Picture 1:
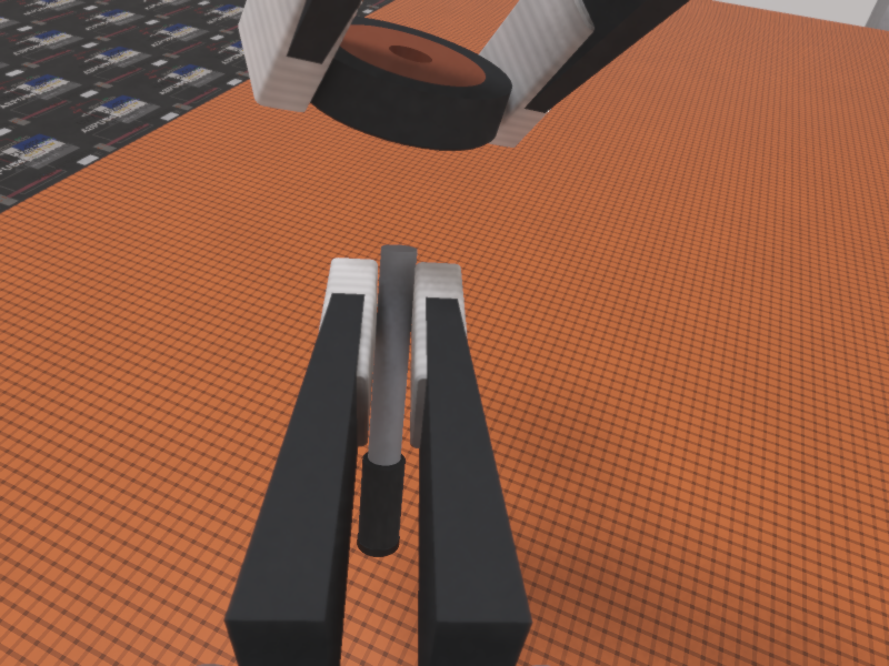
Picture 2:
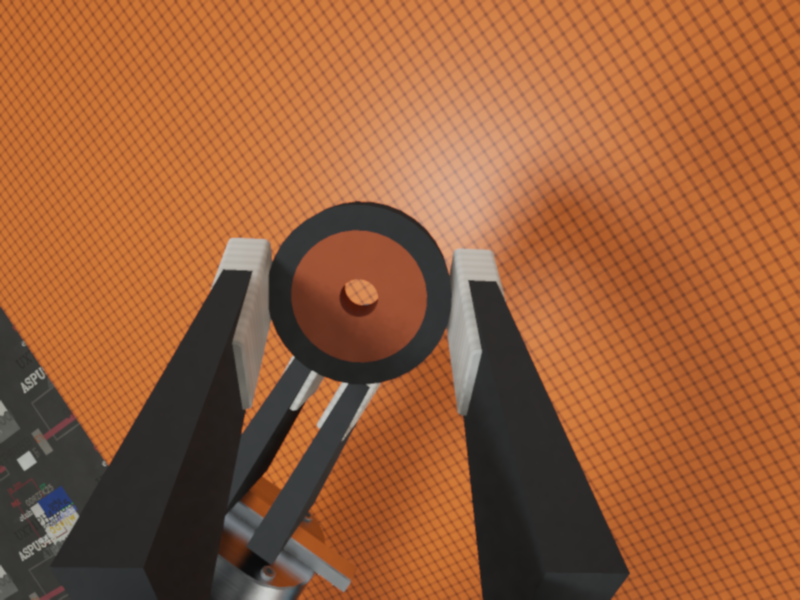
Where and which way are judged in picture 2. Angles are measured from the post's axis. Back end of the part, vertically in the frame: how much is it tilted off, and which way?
22°, down

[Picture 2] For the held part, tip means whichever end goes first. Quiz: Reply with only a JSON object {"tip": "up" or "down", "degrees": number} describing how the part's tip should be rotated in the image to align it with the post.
{"tip": "down", "degrees": 22}

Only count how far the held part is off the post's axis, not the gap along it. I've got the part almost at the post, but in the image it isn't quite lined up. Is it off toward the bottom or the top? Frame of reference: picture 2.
top

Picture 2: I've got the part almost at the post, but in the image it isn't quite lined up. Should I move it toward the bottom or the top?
bottom

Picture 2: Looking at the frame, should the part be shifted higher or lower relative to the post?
Lower

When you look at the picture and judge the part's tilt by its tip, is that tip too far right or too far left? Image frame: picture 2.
The tip is too far right.

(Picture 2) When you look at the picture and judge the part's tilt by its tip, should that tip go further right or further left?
The tip should go further left.
